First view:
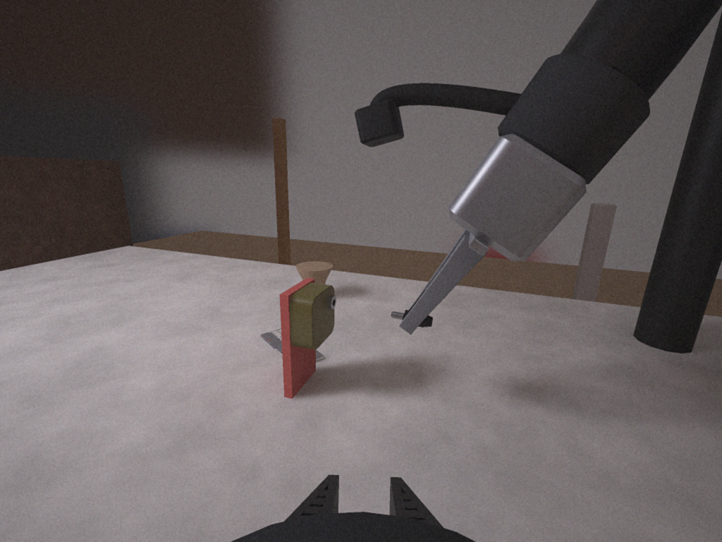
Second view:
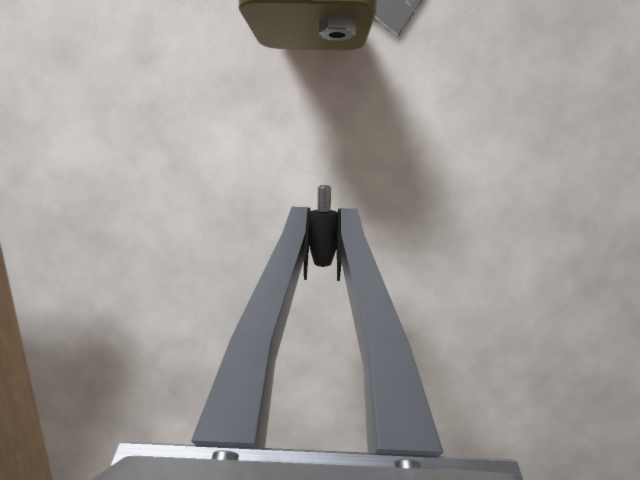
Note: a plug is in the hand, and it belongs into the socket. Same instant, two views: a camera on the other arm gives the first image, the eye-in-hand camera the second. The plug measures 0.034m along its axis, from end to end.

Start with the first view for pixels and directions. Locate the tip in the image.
[391, 314]
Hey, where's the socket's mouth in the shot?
[333, 302]
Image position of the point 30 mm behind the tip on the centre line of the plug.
[427, 321]
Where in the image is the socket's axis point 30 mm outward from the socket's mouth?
[366, 307]
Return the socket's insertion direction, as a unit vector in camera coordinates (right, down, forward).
[-0.95, -0.11, 0.29]
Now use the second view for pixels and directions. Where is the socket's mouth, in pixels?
[337, 35]
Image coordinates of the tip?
[324, 185]
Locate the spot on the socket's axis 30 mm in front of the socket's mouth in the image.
[333, 124]
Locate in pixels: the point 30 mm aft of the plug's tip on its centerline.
[322, 255]
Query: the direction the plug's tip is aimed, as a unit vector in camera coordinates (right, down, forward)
[0.01, -0.95, -0.31]
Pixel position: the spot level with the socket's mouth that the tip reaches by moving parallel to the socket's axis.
[329, 36]
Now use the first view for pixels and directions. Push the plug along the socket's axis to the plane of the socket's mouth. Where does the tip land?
[332, 305]
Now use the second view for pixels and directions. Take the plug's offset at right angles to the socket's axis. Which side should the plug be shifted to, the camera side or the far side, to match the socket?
The camera side, 1.6 mm.
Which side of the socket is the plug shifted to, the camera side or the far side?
The far side, 1.6 mm.
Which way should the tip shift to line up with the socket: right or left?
Right
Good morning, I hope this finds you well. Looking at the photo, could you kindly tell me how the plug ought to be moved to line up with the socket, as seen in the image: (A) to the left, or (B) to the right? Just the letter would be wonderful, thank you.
B
